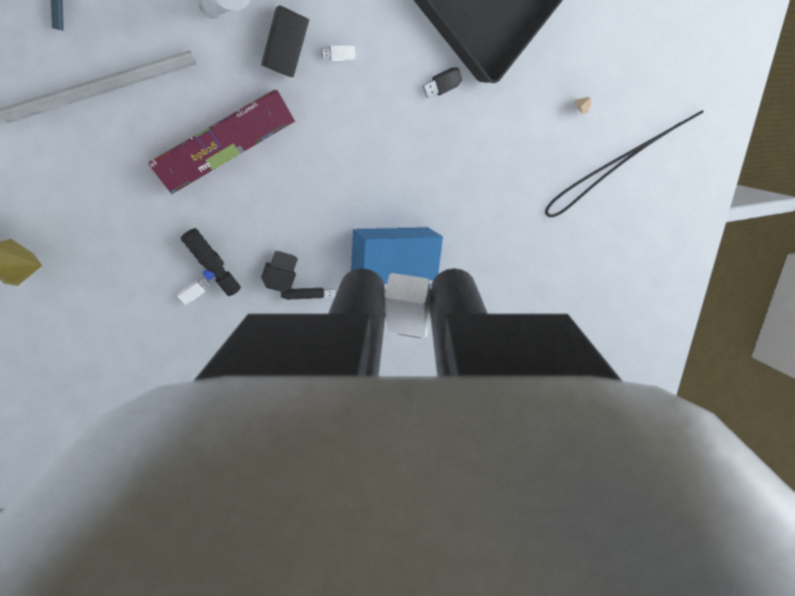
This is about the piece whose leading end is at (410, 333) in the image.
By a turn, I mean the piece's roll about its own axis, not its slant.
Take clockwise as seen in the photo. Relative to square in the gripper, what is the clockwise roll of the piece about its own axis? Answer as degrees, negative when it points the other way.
11

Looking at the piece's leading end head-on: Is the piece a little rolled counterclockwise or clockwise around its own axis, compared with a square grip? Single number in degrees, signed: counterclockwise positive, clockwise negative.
11

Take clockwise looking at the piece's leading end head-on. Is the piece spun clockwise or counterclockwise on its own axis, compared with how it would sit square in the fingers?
counterclockwise

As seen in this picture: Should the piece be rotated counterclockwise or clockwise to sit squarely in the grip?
counterclockwise
